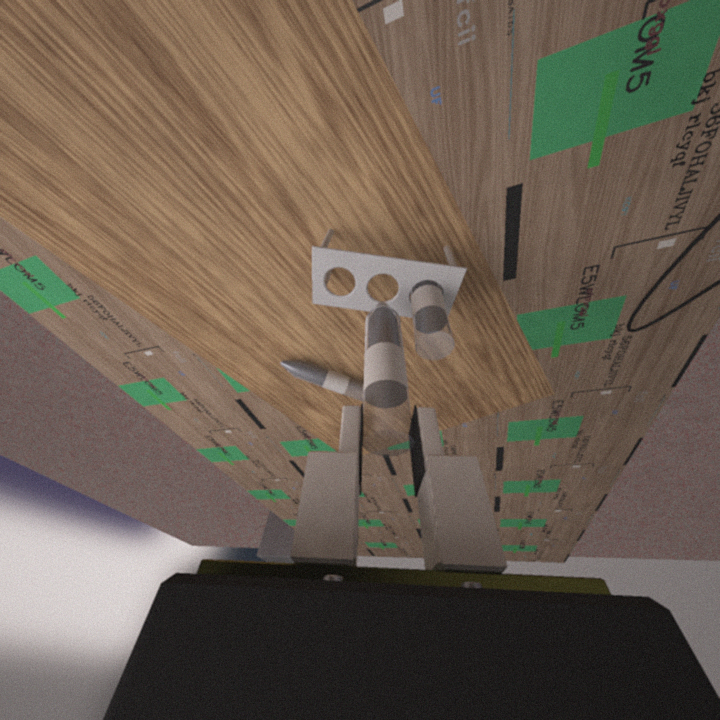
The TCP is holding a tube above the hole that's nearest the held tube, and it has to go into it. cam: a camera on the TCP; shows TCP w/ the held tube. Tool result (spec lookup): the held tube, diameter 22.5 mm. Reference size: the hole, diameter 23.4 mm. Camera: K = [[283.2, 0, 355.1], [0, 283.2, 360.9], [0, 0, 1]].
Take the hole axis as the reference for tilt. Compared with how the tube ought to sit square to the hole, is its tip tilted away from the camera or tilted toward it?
Toward it
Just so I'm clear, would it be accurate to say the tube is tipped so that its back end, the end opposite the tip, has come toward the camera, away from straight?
No
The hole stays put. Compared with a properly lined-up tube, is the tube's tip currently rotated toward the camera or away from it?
The tip is rotated 2° toward the camera.
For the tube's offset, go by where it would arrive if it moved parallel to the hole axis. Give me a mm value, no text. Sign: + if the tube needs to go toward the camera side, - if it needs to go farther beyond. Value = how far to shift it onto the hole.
2.1
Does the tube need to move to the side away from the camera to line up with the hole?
No
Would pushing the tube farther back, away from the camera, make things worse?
Yes
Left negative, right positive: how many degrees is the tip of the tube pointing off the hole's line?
-3°
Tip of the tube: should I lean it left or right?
Right.
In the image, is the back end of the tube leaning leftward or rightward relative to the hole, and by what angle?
Rightward, 3°
